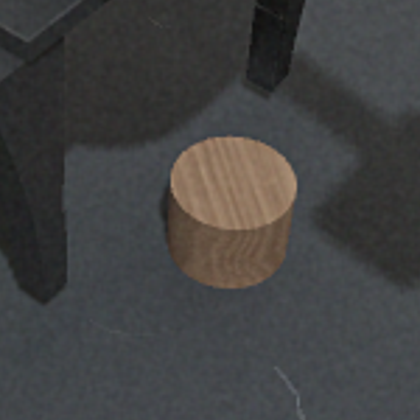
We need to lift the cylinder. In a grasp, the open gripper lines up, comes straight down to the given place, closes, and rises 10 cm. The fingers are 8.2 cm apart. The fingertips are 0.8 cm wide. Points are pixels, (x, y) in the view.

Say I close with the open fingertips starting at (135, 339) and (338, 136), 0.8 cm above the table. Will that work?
Yes.
